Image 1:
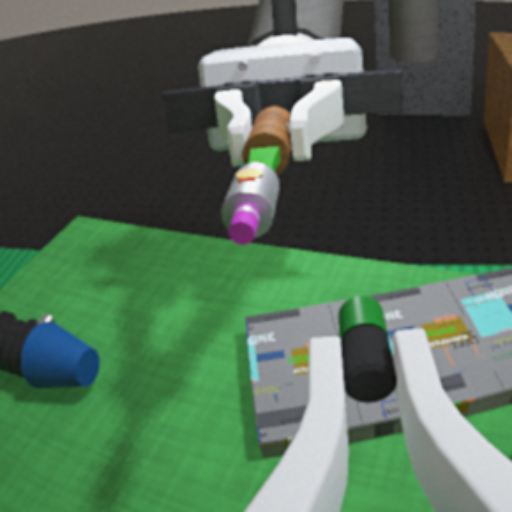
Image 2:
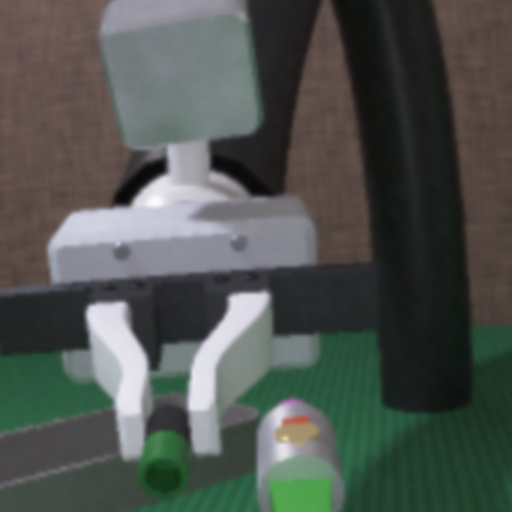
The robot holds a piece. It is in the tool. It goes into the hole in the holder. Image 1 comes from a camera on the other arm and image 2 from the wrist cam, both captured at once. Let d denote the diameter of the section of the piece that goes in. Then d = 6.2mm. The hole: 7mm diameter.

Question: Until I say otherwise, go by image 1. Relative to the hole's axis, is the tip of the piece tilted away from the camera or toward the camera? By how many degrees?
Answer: away, 2°
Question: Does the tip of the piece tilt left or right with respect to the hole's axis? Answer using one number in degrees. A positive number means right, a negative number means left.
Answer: -1
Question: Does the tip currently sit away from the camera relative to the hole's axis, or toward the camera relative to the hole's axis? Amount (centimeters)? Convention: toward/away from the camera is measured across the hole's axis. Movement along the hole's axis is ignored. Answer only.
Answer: toward, 1.31 cm
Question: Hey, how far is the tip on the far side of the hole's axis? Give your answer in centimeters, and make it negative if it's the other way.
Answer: -1.31
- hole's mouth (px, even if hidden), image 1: (360, 314)
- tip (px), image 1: (241, 233)
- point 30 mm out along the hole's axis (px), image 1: (351, 251)
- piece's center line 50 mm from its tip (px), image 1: (264, 158)
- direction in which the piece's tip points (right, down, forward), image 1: [0.00, 0.42, -0.91]
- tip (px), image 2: (292, 415)
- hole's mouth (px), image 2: (163, 478)
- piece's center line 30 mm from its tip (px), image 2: (301, 499)
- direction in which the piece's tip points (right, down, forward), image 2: [0.01, -0.37, 0.93]
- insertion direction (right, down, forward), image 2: [-0.02, -0.40, 0.91]
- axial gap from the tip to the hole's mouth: 1.06 cm
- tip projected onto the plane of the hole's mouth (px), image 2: (289, 390)
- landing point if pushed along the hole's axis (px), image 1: (235, 255)
